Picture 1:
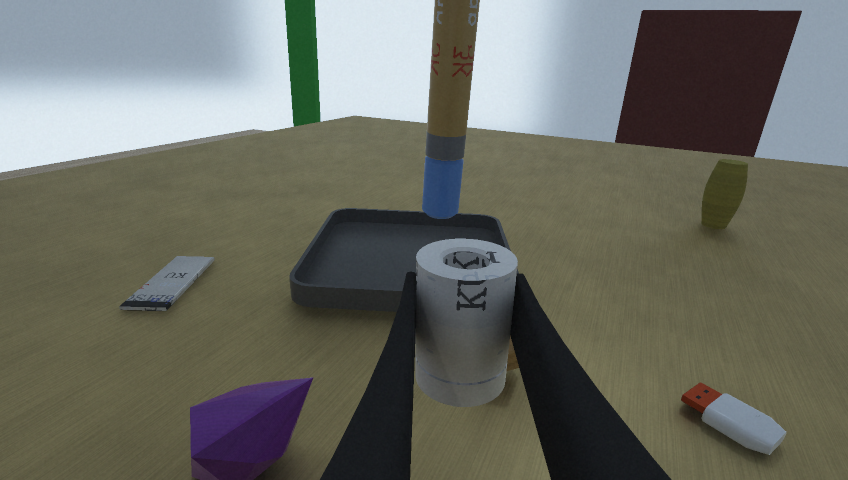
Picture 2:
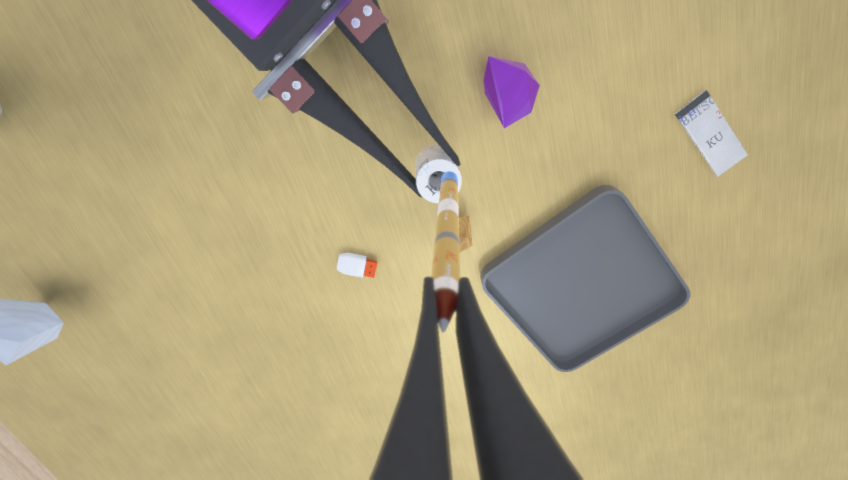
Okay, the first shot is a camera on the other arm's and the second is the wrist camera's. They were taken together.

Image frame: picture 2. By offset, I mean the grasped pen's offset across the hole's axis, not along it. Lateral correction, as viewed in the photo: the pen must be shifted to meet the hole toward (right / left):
Left

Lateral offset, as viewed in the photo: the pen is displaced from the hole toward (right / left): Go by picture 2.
Right

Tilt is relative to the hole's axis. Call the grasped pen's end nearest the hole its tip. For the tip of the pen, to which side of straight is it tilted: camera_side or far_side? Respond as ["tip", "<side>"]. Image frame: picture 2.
["tip", "far_side"]

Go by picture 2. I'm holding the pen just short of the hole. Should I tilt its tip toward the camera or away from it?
Toward the camera.

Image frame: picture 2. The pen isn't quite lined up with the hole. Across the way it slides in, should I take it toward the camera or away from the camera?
away

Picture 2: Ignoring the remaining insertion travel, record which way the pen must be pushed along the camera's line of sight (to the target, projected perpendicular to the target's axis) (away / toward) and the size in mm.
Away, 3.9 mm

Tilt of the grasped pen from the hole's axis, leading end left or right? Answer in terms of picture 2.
Right

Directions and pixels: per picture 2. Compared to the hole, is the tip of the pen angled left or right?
Right.
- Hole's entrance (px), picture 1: (466,257)
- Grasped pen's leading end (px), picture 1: (439,213)
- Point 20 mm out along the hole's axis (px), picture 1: (470,179)
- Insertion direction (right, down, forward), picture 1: [-0.01, 0.92, 0.39]
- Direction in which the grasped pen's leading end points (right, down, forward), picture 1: [-0.05, 0.88, 0.47]
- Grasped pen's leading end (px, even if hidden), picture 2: (449,178)
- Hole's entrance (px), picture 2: (439,181)
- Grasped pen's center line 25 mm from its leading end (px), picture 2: (448,192)
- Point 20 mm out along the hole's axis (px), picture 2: (441,193)
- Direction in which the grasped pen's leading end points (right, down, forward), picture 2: [0.07, -0.40, 0.92]
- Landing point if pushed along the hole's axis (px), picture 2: (447,172)
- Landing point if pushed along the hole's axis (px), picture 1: (438,258)

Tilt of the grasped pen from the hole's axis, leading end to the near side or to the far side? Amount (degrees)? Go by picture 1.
5° to the far side
